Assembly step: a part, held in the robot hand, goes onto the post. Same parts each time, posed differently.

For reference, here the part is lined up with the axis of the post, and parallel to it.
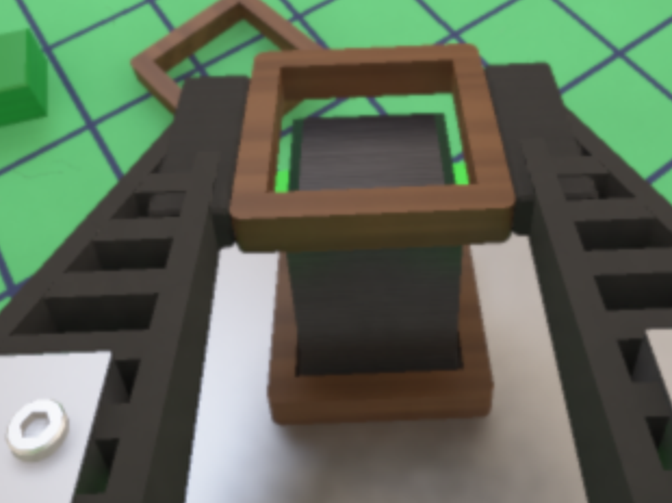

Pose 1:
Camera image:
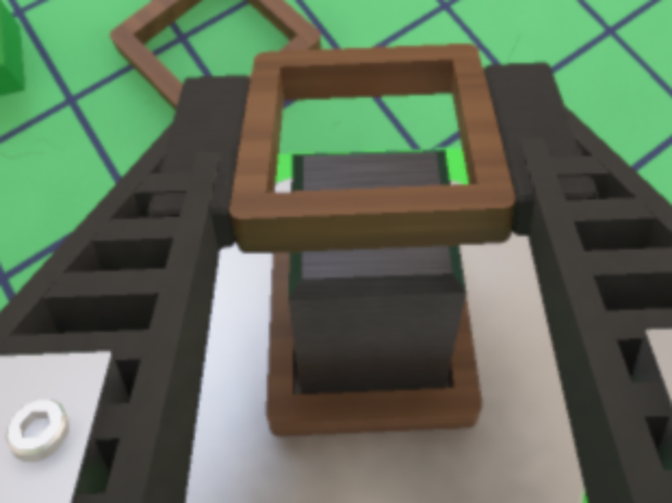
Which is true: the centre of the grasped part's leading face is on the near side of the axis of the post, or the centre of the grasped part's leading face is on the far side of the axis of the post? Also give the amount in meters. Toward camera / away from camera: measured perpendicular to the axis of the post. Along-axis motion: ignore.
0.006 m to the far side

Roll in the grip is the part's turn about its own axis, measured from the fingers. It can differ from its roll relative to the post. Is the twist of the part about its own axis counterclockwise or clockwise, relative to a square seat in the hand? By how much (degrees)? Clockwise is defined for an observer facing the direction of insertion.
0°

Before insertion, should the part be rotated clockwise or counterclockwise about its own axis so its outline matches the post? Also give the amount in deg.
1° counterclockwise

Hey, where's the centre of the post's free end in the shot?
[373, 211]

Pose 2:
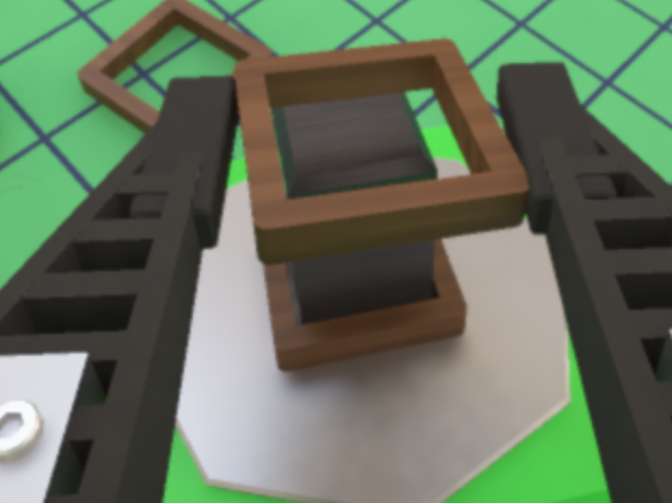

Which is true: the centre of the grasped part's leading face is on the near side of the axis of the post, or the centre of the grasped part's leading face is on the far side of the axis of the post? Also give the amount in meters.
0.017 m to the near side

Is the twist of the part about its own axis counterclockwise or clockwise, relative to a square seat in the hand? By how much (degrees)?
11° counterclockwise

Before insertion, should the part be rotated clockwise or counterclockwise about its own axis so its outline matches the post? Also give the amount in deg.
0°

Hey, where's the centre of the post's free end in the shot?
[348, 124]
